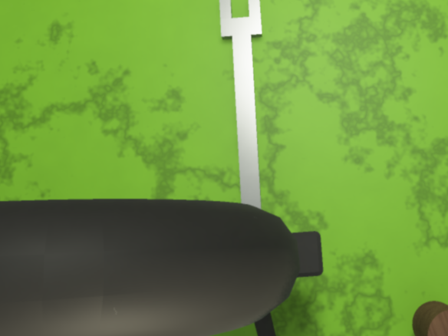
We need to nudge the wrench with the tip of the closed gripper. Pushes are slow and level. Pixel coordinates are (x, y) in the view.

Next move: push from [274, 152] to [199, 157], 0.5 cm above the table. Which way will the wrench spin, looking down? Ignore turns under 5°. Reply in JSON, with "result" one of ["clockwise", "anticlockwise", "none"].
{"result": "clockwise"}
